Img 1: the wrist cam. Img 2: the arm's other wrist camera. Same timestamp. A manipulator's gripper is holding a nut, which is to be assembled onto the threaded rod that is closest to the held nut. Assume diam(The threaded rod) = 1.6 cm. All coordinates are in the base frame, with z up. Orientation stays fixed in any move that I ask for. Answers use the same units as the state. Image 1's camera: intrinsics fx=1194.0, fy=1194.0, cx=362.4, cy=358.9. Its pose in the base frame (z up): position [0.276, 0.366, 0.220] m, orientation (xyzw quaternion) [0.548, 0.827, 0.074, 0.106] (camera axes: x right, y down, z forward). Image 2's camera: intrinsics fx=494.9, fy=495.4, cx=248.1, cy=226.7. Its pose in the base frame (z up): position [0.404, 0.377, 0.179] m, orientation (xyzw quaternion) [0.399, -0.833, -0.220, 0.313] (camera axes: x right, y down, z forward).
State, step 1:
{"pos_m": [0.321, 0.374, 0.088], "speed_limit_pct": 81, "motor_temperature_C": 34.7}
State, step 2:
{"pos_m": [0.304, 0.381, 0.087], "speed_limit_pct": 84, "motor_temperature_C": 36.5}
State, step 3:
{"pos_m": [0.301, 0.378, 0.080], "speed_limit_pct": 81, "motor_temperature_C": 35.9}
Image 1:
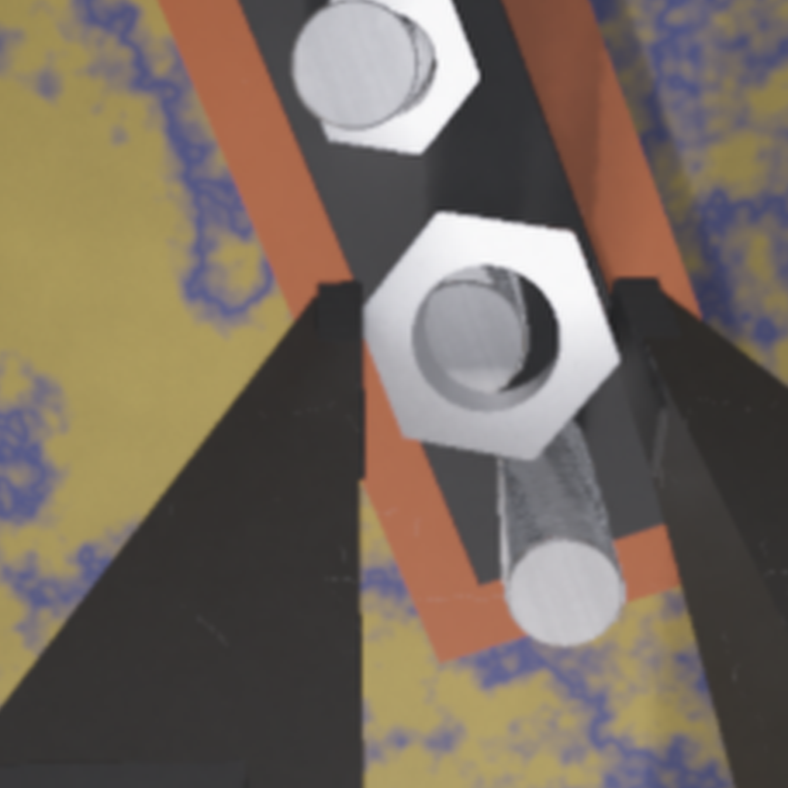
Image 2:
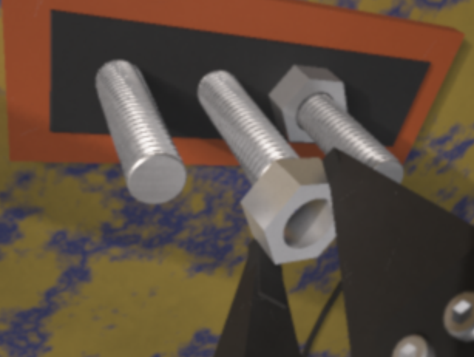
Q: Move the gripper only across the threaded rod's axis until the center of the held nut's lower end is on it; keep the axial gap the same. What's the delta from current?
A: [0.004, -0.002, 0.000]

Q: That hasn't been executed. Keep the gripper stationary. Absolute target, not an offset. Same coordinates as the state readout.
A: [0.301, 0.378, 0.080]
